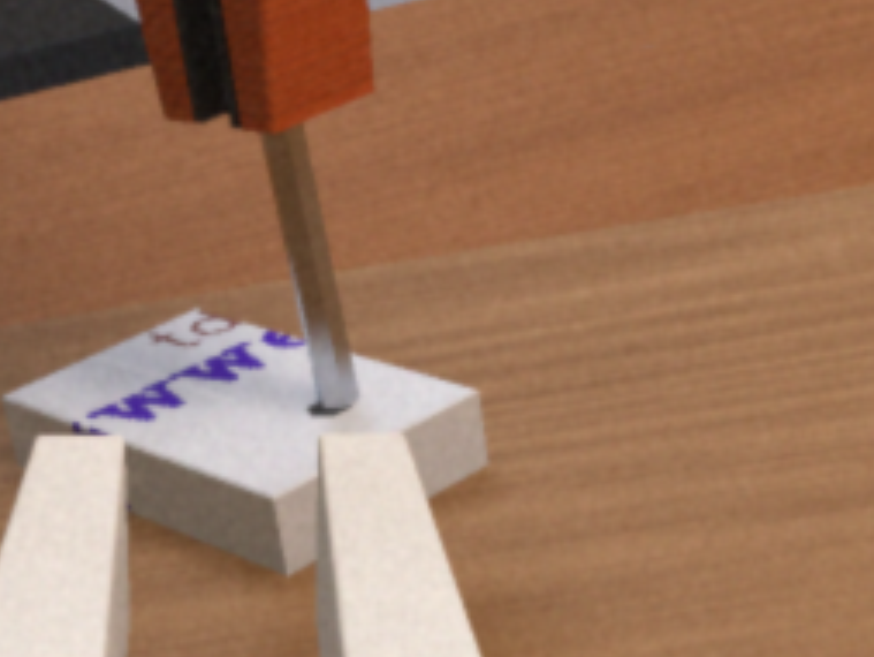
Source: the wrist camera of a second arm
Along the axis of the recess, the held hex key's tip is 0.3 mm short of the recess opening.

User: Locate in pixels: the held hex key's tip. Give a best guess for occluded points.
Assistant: (339, 401)
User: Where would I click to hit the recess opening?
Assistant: (328, 407)
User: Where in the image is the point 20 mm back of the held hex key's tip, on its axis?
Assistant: (304, 238)
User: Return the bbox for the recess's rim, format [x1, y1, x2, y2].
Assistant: [306, 398, 351, 416]
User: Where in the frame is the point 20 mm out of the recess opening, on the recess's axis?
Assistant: (300, 241)
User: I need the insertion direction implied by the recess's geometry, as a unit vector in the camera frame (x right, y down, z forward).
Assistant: [0.14, 0.89, 0.43]
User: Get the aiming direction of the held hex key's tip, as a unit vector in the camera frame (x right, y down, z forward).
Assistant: [0.18, 0.87, 0.46]
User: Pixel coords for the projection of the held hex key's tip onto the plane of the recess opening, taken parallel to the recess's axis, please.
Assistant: (340, 403)
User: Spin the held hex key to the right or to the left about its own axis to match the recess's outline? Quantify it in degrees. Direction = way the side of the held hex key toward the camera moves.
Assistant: Unclear from this view: probably between 35° left and 2° right. A closer look or another angle would help.
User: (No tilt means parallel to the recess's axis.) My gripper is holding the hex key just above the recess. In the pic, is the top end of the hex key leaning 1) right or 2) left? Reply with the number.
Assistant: 2
